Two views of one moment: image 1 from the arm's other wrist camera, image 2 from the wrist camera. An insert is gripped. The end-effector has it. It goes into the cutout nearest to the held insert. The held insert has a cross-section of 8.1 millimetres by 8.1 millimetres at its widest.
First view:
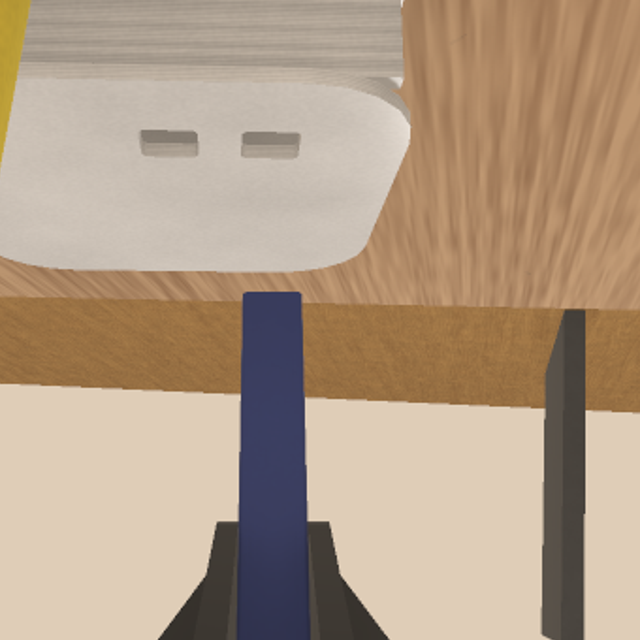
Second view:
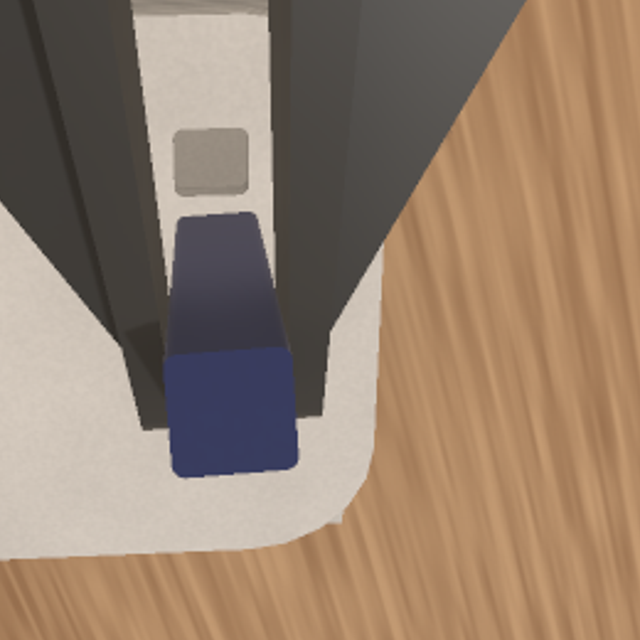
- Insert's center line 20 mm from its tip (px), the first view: (272,436)
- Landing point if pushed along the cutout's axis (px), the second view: (210,140)
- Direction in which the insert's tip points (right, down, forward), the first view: [0.00, -0.83, 0.55]
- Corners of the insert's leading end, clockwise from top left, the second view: (175,217), (257,210), (263,291), (181,297)
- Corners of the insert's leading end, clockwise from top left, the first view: (242,291), (302,291), (300,325), (243,325)

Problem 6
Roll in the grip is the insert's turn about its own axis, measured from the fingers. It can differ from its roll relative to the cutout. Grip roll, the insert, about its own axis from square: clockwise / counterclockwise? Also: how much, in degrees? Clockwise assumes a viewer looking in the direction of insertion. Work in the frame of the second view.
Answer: 0 deg
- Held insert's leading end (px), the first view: (272,309)
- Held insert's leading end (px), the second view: (219,254)
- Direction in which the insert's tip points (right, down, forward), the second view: [-0.04, -0.18, 0.98]
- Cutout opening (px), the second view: (211,162)

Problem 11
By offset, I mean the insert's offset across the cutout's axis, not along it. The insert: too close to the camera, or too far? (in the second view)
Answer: Too close

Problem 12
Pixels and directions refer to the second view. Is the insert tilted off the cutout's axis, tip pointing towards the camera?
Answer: No

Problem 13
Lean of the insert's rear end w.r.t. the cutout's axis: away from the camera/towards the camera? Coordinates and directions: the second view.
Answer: Towards
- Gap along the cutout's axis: 26.3 mm

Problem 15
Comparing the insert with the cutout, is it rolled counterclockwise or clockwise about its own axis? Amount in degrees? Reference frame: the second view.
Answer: 3 deg counterclockwise
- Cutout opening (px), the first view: (270,145)
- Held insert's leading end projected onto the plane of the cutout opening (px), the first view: (271,136)
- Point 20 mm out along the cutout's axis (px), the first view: (271,272)
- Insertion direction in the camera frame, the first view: [0.00, -0.97, 0.25]
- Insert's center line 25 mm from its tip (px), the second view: (223,310)
